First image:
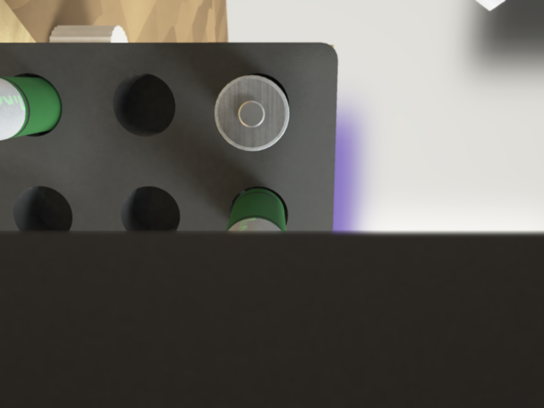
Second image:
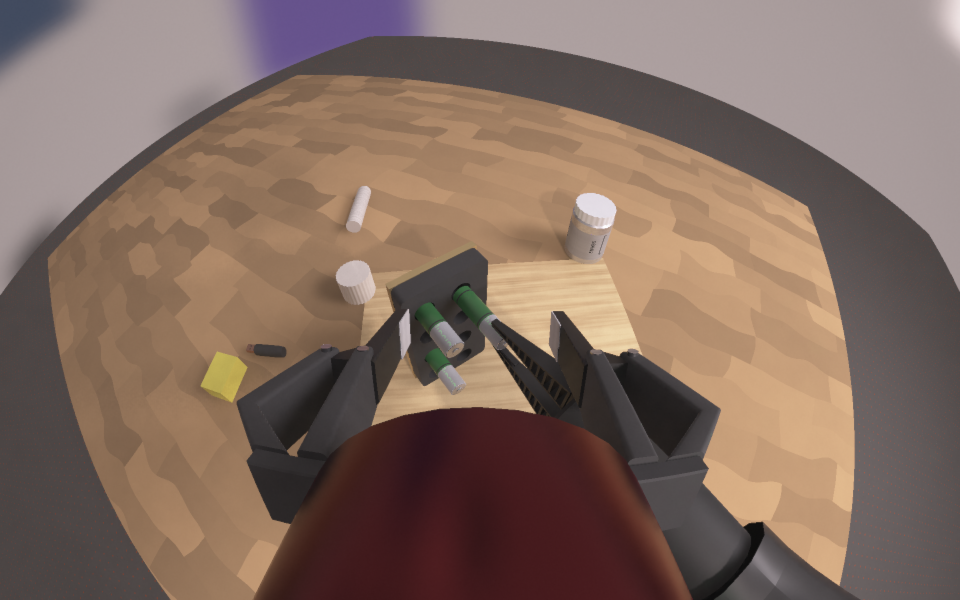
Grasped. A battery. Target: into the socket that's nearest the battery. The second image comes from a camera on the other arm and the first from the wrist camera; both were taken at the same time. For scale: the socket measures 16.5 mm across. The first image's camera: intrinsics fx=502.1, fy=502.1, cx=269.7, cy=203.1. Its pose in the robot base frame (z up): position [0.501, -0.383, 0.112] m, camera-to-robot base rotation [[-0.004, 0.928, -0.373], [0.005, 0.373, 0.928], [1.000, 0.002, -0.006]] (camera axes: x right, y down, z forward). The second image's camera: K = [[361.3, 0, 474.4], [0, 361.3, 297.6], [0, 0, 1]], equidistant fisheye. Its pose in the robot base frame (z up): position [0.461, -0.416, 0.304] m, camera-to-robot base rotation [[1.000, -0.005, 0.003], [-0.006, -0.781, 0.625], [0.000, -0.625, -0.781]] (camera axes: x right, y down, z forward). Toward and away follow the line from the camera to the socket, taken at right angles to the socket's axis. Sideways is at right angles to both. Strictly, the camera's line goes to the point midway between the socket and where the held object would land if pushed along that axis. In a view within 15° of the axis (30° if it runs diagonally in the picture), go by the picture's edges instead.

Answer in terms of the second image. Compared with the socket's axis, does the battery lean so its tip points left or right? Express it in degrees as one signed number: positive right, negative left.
-0.2
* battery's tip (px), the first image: (258, 213)
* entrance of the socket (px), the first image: (258, 215)
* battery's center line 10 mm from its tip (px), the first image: (257, 223)
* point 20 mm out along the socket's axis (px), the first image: (255, 237)
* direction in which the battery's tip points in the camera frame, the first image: [0.00, -0.23, 0.97]
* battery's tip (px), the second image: (461, 293)
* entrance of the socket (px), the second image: (461, 292)
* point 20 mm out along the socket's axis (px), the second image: (477, 310)
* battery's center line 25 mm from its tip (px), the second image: (482, 316)
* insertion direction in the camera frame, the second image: [-0.58, -0.63, 0.51]
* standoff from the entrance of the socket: 1 mm
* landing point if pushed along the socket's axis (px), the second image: (460, 292)
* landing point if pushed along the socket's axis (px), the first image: (258, 212)
